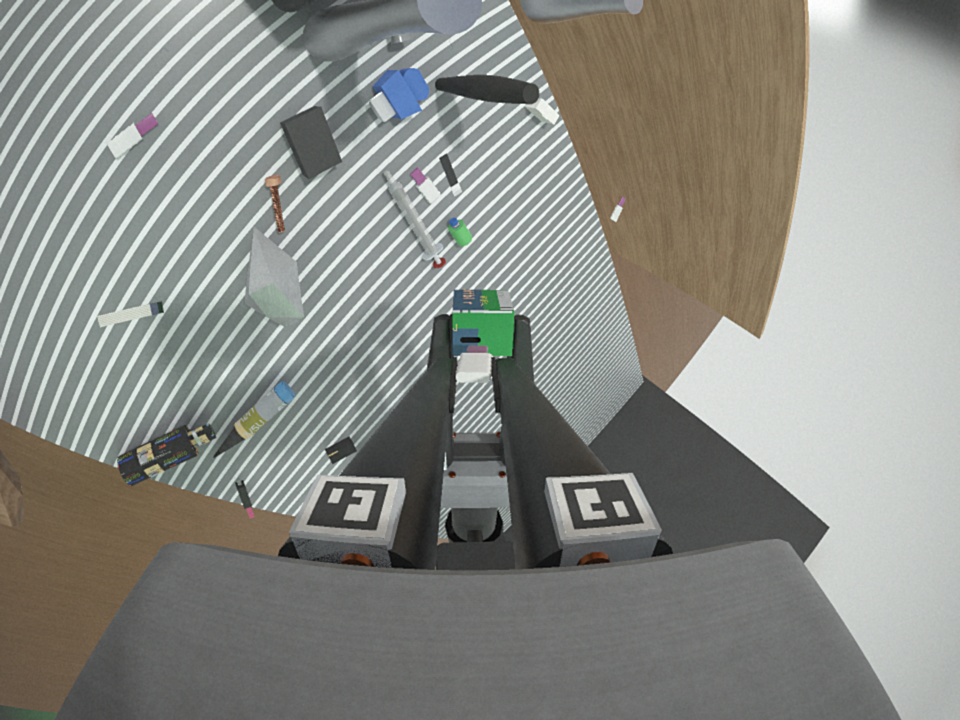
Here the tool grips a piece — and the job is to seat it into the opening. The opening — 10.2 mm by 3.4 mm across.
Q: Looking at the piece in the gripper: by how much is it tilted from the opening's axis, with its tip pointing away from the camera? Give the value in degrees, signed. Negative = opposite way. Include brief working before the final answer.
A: If it were straight, the piece would be seen about 27° from end-on
It's seen about 19° from end-on
Its rear end leans 27 - 19 = 8° nearer to the camera, so its tip points further from the camera
Answer: 8

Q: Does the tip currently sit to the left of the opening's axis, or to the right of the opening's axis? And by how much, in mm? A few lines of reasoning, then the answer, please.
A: Tip at (477, 347), opening at (470, 339)
Gap along the axis ≈ 13.6 mm
Pushed straight in, it lands at (476, 334)
Its miss has a component of 6.6 px to the right
Scale that way ≈ 2.09 px/mm
Offset = 6.6 / 2.09 = 3.2 mm
Answer: 3.2 mm right

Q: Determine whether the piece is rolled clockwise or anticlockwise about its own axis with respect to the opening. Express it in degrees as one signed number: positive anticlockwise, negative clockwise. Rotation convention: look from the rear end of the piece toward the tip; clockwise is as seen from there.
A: 1

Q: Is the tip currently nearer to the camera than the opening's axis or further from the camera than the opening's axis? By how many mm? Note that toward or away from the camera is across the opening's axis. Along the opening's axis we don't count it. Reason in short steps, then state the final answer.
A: Tip at (477, 347), opening at (470, 339)
Gap along the axis ≈ 13.6 mm
Pushed straight in, it lands at (476, 334)
Its miss has a component of 4.7 px nearer to the camera
Scale that way ≈ 1.89 px/mm
Offset = 4.7 / 1.89 = 2.5 mm
Answer: 2.5 mm nearer
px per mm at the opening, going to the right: 2.1
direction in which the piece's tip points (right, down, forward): [0.06, -0.35, 0.93]
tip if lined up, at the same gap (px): (470, 353)
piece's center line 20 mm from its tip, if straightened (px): (479, 370)
